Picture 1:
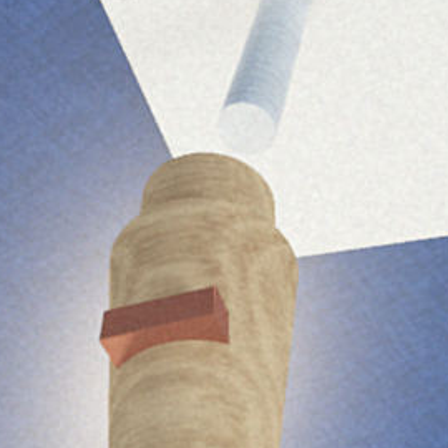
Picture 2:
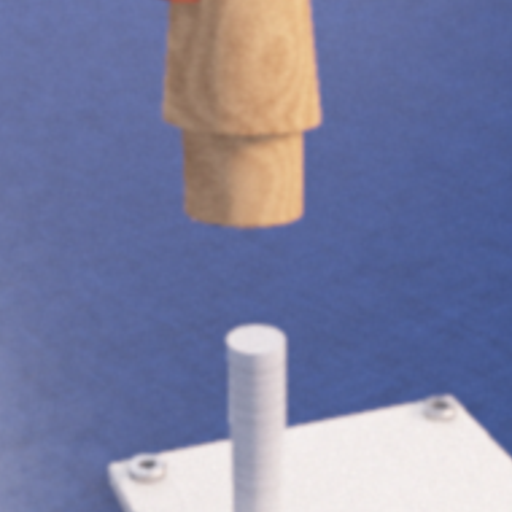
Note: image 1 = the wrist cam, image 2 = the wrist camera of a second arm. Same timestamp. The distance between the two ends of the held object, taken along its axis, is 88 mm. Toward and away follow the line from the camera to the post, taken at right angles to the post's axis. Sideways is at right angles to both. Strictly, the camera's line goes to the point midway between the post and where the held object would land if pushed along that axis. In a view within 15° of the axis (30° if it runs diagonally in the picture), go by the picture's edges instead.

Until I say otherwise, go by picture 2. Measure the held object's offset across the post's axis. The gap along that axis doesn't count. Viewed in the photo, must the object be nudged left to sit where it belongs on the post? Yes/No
No
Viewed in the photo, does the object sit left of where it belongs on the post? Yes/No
Yes
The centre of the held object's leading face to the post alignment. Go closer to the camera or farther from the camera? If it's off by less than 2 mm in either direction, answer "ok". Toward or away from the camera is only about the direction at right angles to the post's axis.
ok
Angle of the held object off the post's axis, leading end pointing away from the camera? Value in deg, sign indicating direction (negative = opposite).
-9
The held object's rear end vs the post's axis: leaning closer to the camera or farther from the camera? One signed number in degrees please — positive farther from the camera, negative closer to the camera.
9
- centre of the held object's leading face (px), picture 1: (209, 205)
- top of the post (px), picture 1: (246, 129)
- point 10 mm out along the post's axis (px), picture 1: (234, 169)
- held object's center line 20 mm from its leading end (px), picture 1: (203, 315)
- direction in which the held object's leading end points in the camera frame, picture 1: [-0.13, -0.71, 0.69]
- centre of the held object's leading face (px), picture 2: (243, 212)
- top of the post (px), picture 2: (256, 339)
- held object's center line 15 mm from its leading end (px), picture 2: (241, 103)
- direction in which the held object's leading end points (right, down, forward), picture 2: [-0.04, 0.90, 0.43]
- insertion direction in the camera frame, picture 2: [-0.07, 0.82, 0.57]
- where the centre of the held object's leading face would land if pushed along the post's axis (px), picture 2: (245, 343)
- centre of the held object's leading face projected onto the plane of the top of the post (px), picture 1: (238, 118)
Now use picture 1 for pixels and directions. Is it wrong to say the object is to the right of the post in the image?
Yes
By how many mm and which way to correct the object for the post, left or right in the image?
2 mm right
